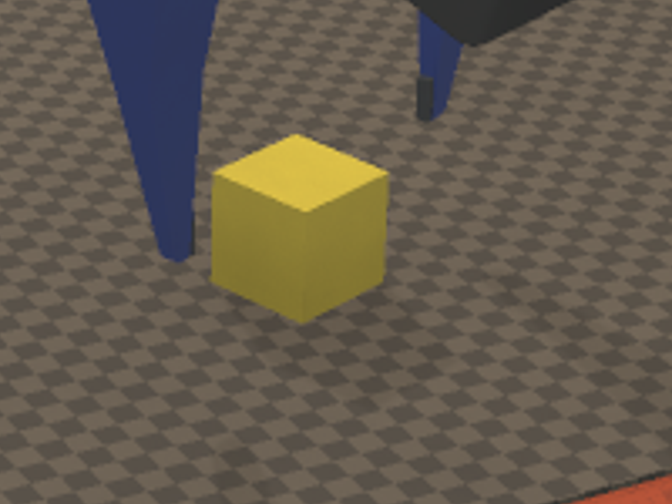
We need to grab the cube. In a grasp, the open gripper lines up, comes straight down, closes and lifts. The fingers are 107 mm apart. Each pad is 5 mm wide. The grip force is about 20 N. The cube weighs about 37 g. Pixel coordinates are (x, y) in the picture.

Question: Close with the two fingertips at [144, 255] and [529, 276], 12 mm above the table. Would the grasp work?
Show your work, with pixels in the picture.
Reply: Way in: clear.
The fingers overlap it by 22 mm from their tips.
They meet a corner or a slope.
That's too steep for friction to hold.
Answer: No.
